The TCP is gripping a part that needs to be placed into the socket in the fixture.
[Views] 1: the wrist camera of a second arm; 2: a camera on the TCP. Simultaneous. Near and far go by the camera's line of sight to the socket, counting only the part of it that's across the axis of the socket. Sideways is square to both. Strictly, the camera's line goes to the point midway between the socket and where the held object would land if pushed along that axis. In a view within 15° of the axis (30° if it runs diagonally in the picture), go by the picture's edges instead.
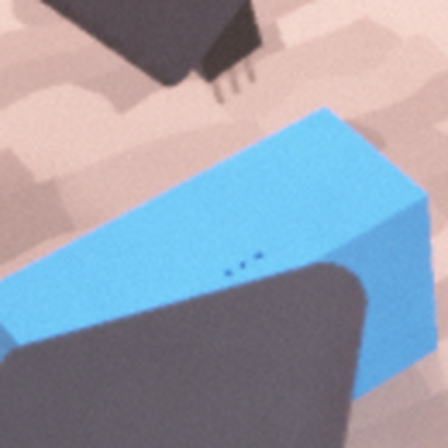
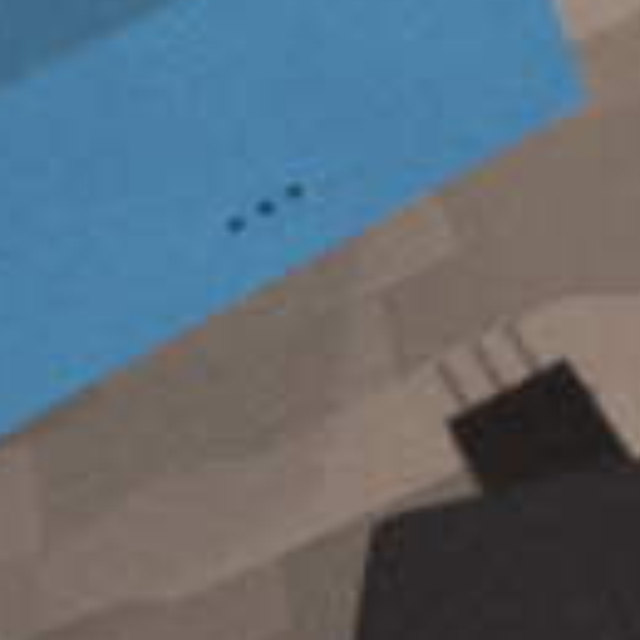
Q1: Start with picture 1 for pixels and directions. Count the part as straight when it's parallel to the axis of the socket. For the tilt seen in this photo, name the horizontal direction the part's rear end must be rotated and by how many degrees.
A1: Right, 4°

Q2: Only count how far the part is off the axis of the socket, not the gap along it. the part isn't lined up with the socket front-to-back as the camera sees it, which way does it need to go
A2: forward, toward the camera

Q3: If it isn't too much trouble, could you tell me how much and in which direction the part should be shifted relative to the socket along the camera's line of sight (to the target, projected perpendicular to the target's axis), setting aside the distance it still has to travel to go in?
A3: 1.6 mm toward the camera

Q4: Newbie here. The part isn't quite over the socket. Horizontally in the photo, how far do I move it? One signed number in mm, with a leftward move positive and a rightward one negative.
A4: +2.9 mm

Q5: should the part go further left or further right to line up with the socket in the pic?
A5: further left

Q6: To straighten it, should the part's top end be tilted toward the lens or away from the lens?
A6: Away from the lens, 9 degrees.

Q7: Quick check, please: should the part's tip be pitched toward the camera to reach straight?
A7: Yes

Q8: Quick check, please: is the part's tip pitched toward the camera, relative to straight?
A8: No
